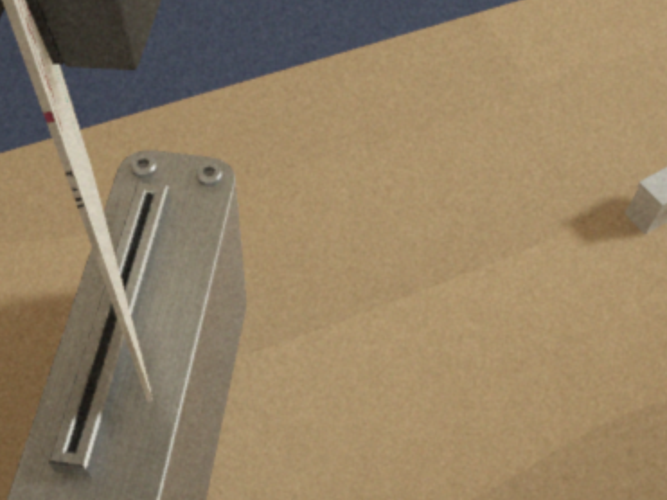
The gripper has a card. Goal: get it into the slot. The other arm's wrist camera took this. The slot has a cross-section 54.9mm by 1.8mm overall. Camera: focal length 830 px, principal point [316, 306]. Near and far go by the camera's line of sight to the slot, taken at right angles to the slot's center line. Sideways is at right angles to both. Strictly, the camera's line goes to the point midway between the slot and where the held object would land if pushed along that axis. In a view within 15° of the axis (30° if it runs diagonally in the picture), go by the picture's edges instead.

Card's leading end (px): [117, 274]
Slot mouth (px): [113, 309]
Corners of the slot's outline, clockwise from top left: [144, 193], [153, 194], [76, 449], [66, 447]
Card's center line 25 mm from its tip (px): [88, 188]
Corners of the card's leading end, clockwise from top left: [87, 172], [92, 171], [151, 394], [146, 395]
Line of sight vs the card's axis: 35°
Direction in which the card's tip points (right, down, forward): [-0.02, 0.51, 0.86]
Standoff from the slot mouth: 1.1 mm
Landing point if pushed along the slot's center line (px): [118, 277]
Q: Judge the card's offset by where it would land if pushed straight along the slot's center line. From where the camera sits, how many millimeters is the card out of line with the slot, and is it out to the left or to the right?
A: 2.6 mm, to the right
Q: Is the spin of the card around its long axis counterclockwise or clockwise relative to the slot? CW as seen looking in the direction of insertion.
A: Counterclockwise
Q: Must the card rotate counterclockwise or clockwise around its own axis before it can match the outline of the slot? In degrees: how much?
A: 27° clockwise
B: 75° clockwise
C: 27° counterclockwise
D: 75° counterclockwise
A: A
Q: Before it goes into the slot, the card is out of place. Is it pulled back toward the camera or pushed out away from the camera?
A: Pushed out
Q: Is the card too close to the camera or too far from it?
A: Too far
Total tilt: 0°
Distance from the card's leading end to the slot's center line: 6.9 mm
